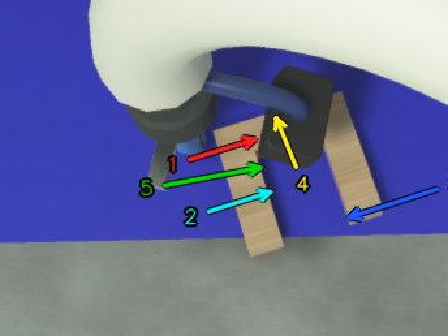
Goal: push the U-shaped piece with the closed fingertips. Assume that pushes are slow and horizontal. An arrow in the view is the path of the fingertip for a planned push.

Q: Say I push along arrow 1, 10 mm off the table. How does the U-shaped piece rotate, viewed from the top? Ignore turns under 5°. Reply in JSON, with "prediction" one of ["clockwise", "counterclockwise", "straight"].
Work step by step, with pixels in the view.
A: The push goes from (189, 159) to (254, 139).
In the view, it goes mostly right.
The center of mass is at (294, 163).
The push's line passes above the center of mass.
Pushing right, above the center of mass, turns it clockwise.
Answer: {"prediction": "clockwise"}
